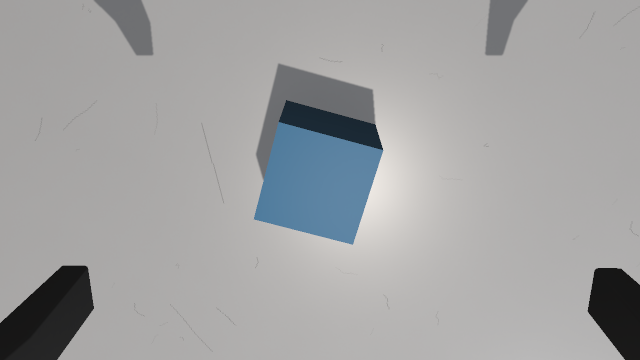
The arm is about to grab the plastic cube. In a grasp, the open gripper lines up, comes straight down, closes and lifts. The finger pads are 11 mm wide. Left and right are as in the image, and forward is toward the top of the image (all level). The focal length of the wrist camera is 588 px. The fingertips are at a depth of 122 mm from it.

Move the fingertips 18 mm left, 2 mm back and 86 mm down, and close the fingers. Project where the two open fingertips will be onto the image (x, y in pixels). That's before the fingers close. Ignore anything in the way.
(134, 169) and (432, 169)

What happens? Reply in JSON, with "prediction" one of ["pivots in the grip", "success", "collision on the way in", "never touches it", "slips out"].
{"prediction": "success"}

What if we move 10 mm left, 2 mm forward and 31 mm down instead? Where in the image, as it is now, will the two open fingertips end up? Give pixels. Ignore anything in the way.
(95, 220) and (500, 221)
